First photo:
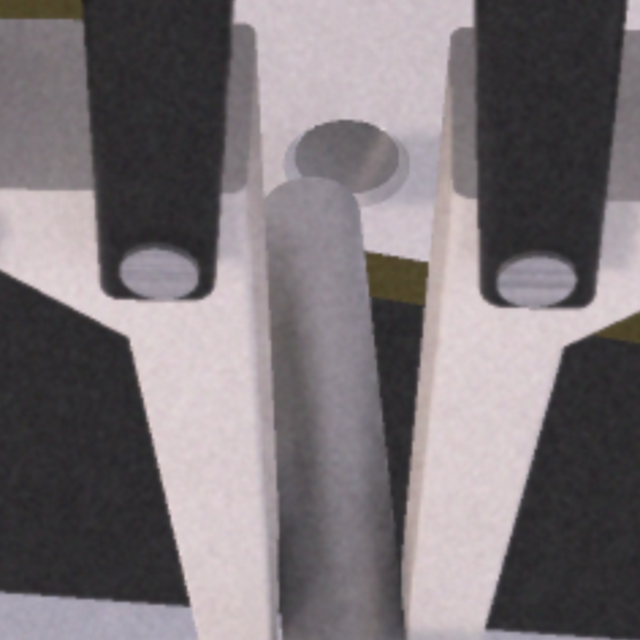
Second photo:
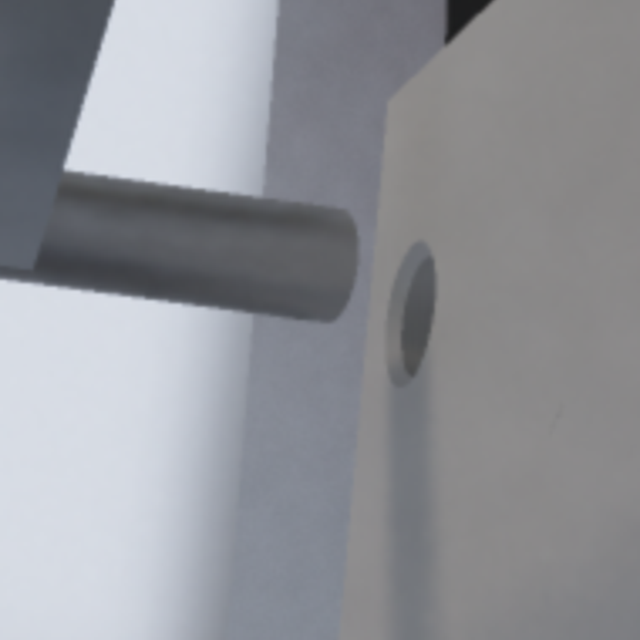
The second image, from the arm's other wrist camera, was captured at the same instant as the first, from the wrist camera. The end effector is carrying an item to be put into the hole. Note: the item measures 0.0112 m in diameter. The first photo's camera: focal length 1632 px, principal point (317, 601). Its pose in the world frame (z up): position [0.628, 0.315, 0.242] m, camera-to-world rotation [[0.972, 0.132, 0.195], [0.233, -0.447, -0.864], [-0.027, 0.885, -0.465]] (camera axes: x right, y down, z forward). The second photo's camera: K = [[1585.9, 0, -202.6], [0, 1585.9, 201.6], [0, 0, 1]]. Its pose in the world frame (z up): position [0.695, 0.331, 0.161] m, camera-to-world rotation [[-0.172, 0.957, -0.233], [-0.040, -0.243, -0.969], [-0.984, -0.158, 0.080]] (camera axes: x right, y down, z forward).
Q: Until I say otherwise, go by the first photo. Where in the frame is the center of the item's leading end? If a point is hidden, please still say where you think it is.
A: (309, 216)
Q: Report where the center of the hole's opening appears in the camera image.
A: (346, 166)
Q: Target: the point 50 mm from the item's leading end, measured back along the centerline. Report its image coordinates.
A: (340, 591)
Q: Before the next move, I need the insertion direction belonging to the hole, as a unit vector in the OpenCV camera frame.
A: [0.03, -0.88, 0.47]
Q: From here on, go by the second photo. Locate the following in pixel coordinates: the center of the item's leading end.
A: (333, 265)
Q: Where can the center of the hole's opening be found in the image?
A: (409, 314)
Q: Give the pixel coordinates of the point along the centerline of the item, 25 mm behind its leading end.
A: (81, 231)
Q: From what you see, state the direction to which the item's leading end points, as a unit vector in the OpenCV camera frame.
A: [0.99, 0.14, 0.07]
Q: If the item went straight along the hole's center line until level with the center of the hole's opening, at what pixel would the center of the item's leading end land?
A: (408, 277)
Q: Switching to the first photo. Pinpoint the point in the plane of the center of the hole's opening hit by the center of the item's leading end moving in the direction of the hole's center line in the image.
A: (311, 166)
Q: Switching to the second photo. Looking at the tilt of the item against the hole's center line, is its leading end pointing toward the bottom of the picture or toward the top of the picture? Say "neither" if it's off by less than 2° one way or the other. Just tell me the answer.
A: neither
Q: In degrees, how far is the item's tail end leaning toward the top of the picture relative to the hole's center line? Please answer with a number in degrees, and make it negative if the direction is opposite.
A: -1.3
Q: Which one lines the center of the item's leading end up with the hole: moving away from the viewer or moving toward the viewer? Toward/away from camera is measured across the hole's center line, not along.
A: Toward
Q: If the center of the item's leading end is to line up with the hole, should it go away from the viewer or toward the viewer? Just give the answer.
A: Toward
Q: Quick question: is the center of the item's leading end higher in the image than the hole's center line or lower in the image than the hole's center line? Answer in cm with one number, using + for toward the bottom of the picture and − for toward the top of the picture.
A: -0.35
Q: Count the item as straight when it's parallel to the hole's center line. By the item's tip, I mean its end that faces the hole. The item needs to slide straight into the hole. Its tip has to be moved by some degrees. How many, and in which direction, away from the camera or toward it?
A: 8.4 degrees, toward the camera.
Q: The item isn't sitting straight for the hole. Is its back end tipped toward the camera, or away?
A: Toward
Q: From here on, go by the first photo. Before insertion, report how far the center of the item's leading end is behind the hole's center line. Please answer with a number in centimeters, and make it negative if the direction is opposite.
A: 0.02
